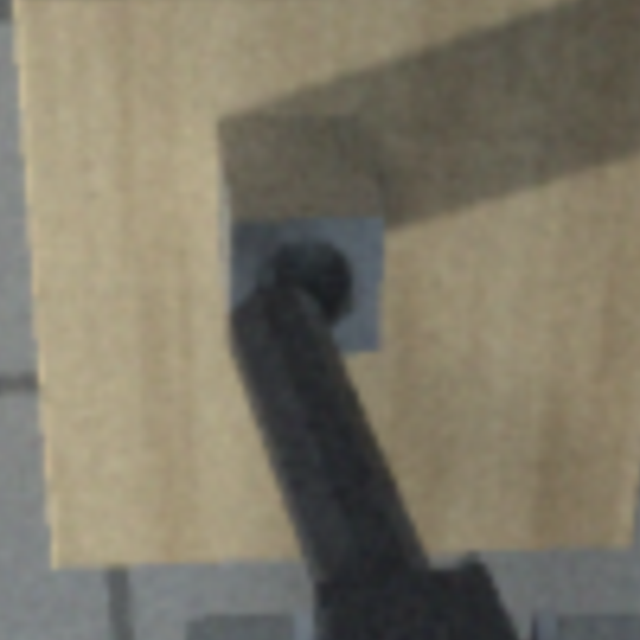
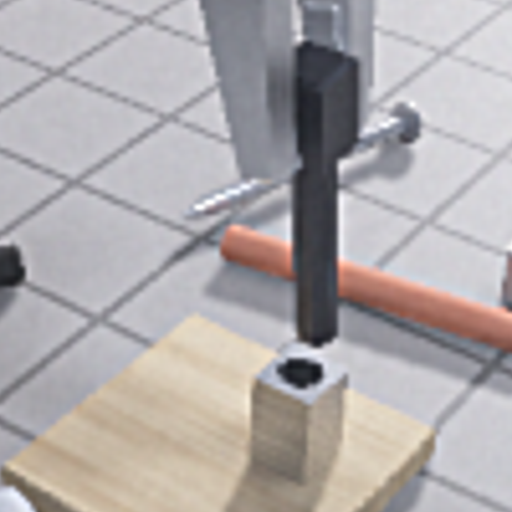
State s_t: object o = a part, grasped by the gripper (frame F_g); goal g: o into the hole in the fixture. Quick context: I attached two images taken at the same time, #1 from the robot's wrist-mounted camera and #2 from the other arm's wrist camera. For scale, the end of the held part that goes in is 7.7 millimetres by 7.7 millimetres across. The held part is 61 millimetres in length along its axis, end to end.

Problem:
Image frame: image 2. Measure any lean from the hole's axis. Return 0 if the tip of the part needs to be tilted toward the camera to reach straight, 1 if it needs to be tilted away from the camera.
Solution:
0
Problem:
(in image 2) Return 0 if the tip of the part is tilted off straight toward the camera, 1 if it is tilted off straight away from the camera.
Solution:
1
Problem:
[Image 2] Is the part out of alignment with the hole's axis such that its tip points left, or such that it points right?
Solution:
Right
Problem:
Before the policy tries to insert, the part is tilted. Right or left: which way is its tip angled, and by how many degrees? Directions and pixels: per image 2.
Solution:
Right, 4 degrees
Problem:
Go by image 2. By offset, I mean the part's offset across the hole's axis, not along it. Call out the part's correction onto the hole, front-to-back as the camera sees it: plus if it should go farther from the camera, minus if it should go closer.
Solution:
-2.6 mm
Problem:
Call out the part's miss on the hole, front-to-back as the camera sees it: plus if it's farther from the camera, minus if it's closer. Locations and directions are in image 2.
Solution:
+2.6 mm
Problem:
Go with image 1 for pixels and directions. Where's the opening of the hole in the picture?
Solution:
[306, 288]
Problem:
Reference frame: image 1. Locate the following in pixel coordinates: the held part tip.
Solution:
[273, 325]
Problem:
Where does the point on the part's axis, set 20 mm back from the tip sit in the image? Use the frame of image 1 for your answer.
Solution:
[325, 458]
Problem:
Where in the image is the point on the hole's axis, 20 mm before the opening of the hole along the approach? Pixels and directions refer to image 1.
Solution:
[330, 409]
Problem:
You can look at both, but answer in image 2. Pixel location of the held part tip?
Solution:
[317, 333]
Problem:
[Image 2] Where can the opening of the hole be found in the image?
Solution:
[300, 372]
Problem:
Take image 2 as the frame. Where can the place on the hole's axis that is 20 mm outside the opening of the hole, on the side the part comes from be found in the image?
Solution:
[307, 287]
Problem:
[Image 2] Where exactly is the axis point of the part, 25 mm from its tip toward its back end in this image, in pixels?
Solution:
[314, 229]
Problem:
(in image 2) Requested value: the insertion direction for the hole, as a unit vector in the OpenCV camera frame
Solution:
[-0.11, 0.78, 0.62]
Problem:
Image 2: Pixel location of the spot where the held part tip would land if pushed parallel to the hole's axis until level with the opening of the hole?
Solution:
[314, 365]
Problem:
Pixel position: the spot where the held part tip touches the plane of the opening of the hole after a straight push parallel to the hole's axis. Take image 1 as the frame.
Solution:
[266, 281]
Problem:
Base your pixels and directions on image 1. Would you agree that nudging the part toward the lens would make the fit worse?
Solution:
Yes
